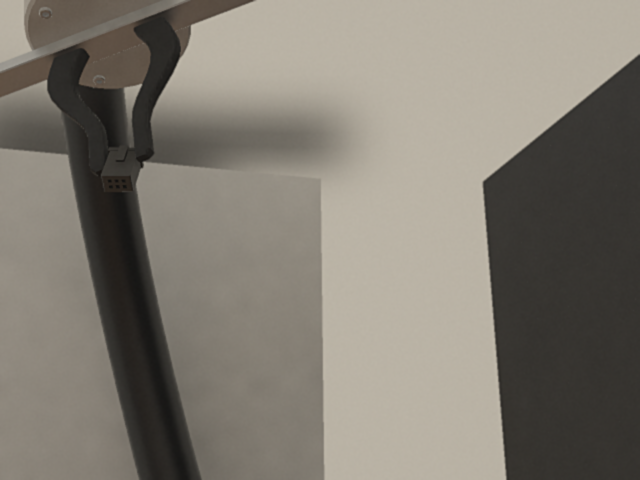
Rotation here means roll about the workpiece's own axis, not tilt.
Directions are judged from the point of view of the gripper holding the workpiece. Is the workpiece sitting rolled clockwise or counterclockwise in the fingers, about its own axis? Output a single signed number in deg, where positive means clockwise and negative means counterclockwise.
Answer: -18.8
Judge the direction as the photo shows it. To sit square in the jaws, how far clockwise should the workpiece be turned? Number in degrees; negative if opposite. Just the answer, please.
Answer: -18.8
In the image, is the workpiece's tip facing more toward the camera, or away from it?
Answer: Toward
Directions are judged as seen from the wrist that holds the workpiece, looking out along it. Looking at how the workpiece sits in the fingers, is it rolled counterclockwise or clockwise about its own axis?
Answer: Counterclockwise
